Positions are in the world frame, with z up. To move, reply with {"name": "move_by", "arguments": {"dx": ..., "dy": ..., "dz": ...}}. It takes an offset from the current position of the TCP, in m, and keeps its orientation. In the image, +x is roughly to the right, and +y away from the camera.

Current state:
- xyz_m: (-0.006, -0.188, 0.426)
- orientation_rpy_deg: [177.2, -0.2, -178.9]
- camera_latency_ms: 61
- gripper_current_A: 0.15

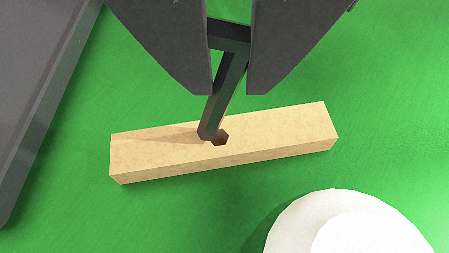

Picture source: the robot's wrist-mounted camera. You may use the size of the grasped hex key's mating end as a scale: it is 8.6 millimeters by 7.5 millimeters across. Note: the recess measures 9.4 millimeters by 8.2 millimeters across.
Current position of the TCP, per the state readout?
(-0.006, -0.188, 0.426)
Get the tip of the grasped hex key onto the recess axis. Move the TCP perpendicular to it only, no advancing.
{"name": "move_by", "arguments": {"dx": 0.005, "dy": 0.000, "dz": 0.000}}
